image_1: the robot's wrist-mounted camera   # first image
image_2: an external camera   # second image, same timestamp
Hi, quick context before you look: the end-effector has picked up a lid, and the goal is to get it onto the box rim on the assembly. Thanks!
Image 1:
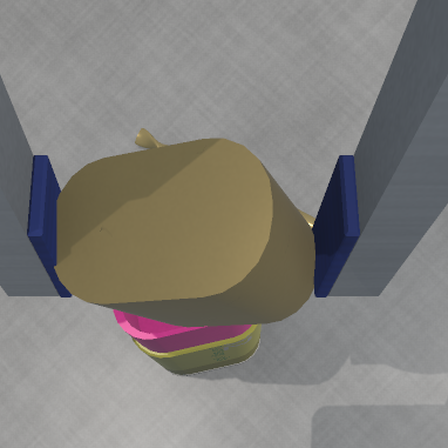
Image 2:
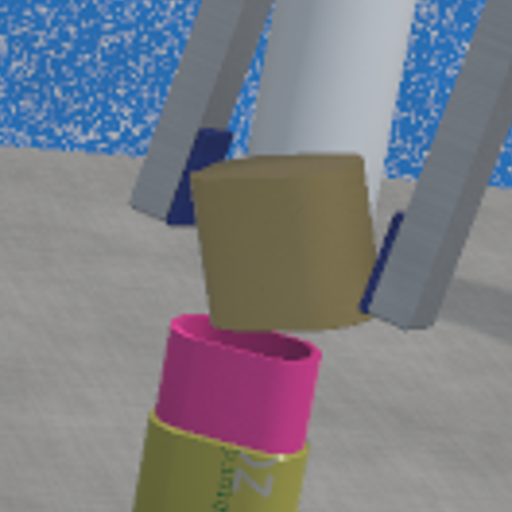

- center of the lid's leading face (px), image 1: [226, 269]
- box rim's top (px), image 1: [184, 290]
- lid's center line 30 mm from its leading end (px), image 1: [162, 231]
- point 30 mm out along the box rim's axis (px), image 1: [163, 246]
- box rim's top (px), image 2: [245, 338]
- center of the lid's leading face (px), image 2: [296, 317]
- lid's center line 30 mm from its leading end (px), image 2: [278, 183]
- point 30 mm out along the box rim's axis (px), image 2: [269, 209]
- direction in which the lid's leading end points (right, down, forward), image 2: [0.16, 0.97, 0.16]
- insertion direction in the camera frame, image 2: [-0.13, 0.95, 0.29]
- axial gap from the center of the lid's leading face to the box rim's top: 7.8 mm
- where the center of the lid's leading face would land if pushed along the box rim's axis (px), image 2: [290, 349]
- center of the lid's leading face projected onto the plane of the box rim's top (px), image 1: [228, 279]
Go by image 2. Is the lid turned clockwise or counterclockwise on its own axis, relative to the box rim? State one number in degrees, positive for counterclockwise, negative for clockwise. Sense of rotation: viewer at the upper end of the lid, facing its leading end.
-13.7
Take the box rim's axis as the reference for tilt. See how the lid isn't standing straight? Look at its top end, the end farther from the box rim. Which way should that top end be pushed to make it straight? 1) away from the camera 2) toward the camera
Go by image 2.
2
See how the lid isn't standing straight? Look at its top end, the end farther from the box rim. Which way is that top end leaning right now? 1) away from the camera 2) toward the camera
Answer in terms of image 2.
1
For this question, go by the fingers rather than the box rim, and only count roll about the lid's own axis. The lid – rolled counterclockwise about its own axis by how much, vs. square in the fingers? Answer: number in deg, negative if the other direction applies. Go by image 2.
-0.6
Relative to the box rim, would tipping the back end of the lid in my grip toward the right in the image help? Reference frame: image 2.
Yes
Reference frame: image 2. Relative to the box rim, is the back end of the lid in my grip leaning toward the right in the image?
No
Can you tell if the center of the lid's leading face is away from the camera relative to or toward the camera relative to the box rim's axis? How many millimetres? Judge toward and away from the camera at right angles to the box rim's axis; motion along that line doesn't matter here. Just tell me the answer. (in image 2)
toward, 2.1 mm
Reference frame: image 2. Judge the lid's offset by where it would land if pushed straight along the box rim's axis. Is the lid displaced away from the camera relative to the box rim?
No
